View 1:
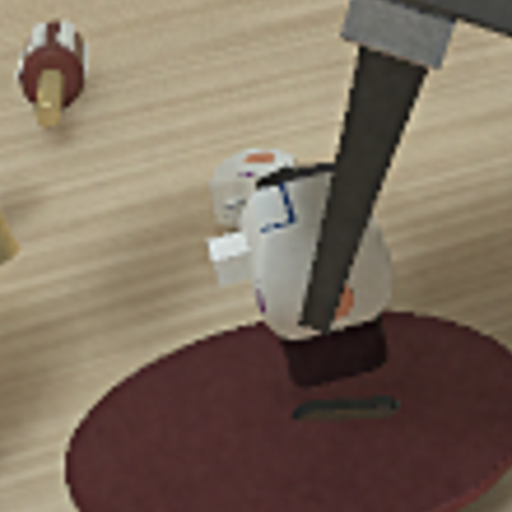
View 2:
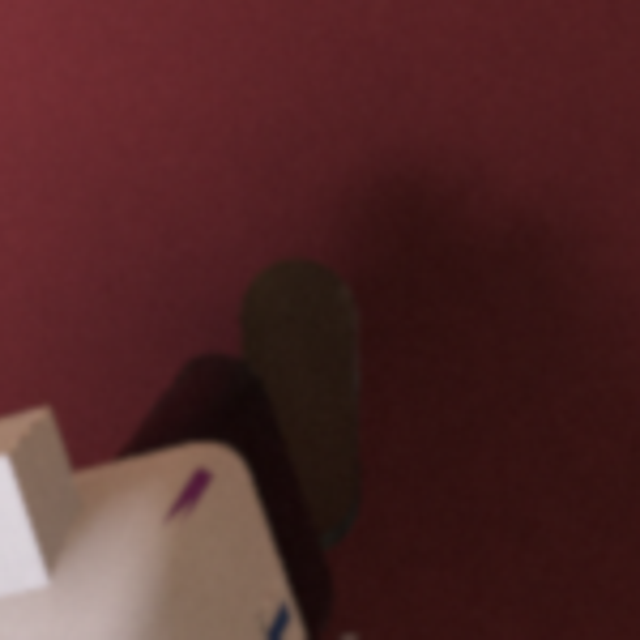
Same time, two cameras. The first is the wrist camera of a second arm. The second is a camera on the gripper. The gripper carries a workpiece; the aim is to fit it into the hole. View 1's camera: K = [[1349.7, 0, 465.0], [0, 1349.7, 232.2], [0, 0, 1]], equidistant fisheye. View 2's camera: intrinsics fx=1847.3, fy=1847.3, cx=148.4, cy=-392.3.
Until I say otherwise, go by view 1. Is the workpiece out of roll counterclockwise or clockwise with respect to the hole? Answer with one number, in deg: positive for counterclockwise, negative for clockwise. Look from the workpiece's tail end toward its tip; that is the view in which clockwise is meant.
+19

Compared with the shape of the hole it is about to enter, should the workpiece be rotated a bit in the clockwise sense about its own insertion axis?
Yes

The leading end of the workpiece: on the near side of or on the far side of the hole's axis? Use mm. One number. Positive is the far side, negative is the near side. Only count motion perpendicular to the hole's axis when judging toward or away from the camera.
-3.2

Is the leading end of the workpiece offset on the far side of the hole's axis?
No

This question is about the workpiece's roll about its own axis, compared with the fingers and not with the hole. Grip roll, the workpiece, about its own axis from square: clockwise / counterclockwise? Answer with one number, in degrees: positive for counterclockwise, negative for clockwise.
+20

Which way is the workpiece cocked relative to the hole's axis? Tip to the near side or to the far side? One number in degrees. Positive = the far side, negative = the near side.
+17

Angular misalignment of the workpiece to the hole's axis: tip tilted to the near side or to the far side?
Far side

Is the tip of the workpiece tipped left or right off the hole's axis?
Right

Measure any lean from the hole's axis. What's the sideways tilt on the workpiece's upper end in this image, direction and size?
Left, 2°
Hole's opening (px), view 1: (345, 409)
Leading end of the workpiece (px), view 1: (339, 368)
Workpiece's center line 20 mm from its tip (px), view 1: (320, 278)
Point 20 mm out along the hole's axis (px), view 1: (327, 304)
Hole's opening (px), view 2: (299, 406)
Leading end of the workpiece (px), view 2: (256, 488)
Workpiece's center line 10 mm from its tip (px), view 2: (208, 574)
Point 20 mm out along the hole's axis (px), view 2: (319, 554)
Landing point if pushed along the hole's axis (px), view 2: (252, 422)
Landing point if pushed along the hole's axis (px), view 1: (348, 418)

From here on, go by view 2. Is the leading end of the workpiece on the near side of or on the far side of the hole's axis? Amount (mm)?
0.8 mm to the far side

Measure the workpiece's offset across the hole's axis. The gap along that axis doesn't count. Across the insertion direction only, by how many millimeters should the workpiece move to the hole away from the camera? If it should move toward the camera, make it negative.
-0.8 mm
